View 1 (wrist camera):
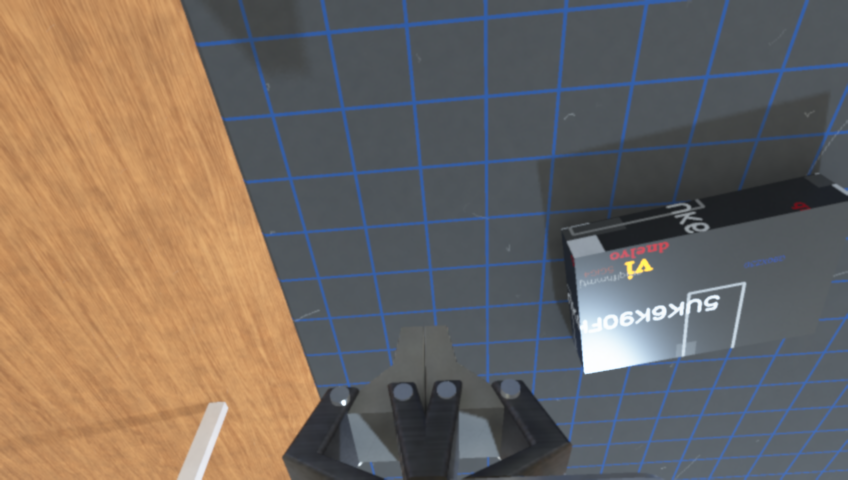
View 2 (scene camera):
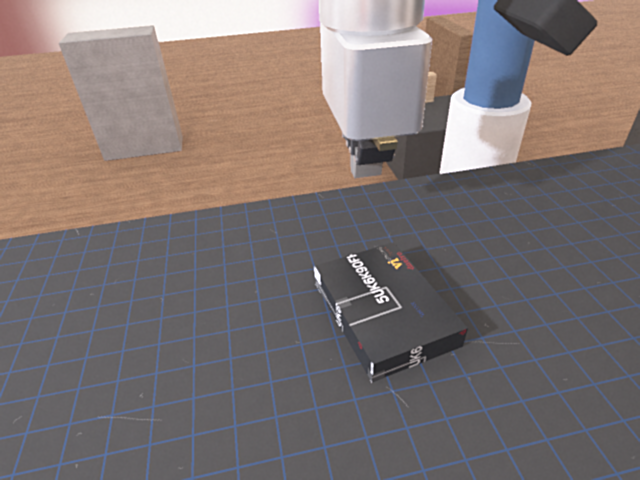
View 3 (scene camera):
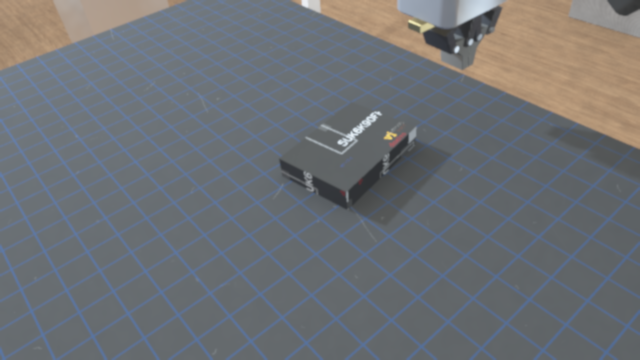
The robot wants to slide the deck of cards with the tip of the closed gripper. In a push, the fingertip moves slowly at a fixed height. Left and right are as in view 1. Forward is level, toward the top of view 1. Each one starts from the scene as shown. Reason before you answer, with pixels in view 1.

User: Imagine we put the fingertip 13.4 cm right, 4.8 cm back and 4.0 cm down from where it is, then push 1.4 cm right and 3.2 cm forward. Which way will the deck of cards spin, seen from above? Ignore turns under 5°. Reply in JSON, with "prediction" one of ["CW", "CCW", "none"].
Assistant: Center of mass: (690, 282)
Path: (735, 351) to (801, 296)
Looking along the push, its line passes 4.6 cm right of the center of mass.
Pushing on the right turns it counterclockwise.
Answer: {"prediction": "CCW"}

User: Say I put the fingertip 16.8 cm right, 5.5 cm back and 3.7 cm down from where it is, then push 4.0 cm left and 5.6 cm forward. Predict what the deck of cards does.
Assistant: Center of mass: (690, 282)
Path: (811, 367) to (776, 267)
Looking along the push, its line passes 2.7 cm right of the center of mass.
Pushing on the right turns it counterclockwise.
Answer: It slides, and turns counterclockwise by about 40° (seen from above).
